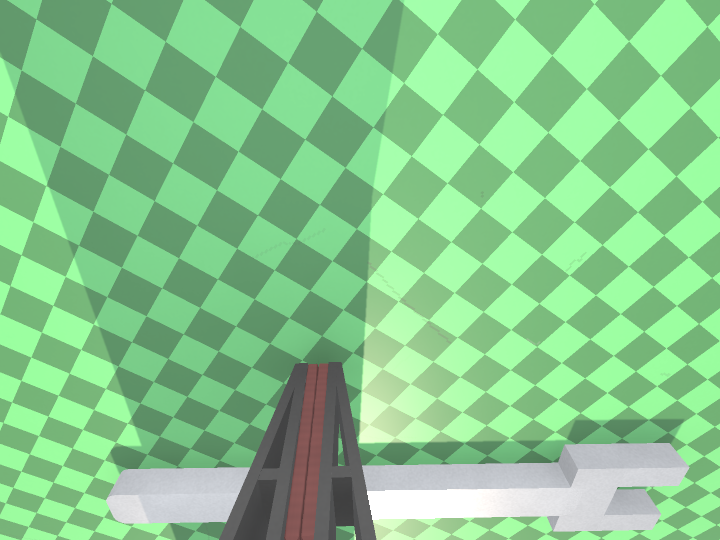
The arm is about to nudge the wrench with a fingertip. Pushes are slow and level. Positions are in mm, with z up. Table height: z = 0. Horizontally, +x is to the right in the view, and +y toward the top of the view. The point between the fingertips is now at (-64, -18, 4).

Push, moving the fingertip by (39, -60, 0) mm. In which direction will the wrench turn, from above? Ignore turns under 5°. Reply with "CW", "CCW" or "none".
none

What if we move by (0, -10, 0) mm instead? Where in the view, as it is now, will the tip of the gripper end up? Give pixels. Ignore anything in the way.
(321, 408)
